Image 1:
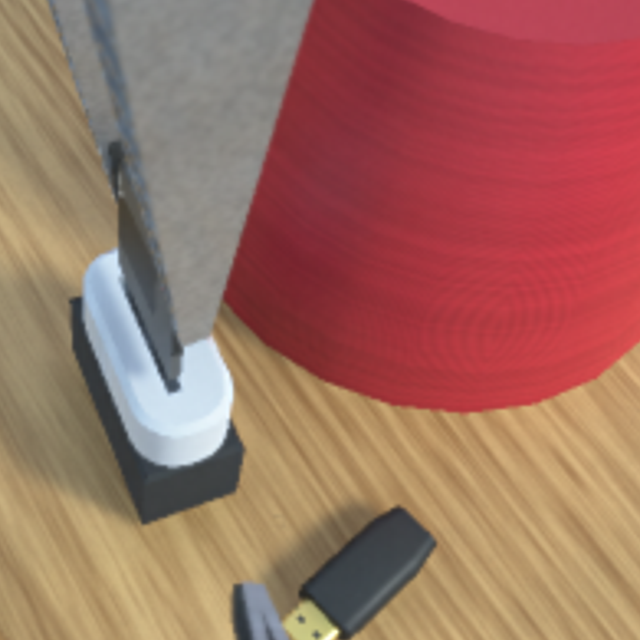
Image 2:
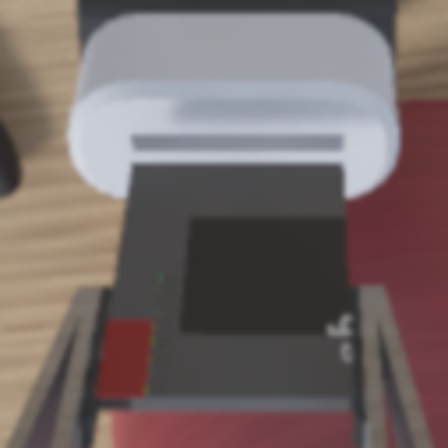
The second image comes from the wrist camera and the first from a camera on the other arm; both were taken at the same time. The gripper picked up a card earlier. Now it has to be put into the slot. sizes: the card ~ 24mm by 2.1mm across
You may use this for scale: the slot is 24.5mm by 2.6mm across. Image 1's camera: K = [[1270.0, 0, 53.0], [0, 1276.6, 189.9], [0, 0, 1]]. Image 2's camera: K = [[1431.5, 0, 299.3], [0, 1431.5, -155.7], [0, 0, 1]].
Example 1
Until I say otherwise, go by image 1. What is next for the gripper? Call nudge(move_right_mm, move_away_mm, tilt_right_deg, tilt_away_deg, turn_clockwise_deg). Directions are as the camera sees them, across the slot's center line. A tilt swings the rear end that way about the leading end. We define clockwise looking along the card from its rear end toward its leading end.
nudge(0.1, -0.2, 0, 0, 0)
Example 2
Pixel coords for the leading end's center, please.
(148, 319)
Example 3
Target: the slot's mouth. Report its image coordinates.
(148, 331)
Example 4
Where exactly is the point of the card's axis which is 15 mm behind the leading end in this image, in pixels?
(150, 274)
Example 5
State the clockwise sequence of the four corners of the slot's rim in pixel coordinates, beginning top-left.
(117, 276), (130, 272), (182, 389), (168, 394)
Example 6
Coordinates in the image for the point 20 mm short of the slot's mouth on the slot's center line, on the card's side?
(151, 272)
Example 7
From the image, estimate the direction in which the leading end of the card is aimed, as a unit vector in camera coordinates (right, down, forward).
[0.04, 0.56, 0.83]
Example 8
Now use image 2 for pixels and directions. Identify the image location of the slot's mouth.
(237, 143)
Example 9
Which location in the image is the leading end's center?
(238, 167)
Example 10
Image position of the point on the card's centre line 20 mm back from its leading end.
(230, 305)
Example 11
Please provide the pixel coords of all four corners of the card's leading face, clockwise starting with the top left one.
(131, 160), (344, 160), (344, 174), (132, 174)
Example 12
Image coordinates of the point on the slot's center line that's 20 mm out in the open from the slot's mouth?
(230, 274)
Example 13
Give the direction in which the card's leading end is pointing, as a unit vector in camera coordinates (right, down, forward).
[0.00, -0.50, 0.87]
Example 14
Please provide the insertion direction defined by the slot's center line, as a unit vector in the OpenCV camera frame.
[0.00, -0.50, 0.87]
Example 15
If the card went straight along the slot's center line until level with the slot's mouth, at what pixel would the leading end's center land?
(239, 142)
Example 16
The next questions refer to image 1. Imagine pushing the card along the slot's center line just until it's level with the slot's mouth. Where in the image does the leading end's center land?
(148, 330)
